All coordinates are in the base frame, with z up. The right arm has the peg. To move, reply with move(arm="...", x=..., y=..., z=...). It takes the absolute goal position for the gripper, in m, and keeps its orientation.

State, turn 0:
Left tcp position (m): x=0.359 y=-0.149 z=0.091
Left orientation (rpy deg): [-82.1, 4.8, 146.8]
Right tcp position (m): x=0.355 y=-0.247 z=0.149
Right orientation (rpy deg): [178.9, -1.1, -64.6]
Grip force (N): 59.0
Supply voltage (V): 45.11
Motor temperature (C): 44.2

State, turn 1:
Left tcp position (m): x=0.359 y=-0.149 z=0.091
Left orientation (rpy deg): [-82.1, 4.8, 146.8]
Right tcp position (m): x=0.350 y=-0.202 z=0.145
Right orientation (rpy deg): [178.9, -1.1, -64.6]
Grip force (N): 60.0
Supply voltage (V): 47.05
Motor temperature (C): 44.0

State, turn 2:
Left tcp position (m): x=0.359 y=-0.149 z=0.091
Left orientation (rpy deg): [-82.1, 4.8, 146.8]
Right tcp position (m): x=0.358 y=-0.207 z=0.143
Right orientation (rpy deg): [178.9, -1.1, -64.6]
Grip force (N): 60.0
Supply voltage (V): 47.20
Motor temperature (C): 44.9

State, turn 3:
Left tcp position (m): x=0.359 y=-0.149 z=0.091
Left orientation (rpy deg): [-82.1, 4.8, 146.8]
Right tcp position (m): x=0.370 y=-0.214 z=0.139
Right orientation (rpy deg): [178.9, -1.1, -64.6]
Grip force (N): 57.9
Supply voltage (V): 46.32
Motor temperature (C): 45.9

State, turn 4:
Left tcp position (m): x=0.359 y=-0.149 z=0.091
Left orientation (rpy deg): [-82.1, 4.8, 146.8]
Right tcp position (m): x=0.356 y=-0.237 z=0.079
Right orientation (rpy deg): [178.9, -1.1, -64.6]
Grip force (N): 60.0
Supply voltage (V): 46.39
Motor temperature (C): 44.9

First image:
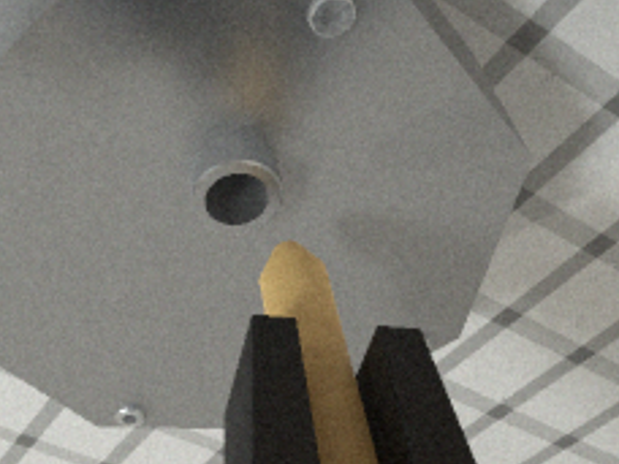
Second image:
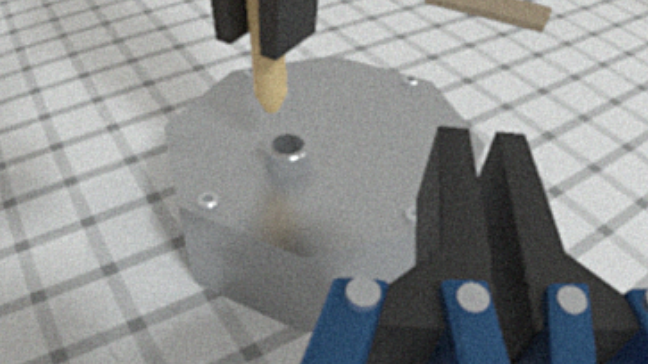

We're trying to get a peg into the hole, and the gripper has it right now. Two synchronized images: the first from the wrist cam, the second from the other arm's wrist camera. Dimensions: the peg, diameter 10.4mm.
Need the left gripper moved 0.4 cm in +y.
move(arm="left", x=0.359, y=-0.145, z=0.091)
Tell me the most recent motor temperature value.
44.9 C
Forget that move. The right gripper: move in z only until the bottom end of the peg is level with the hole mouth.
move(arm="right", x=0.356, y=-0.237, z=0.070)
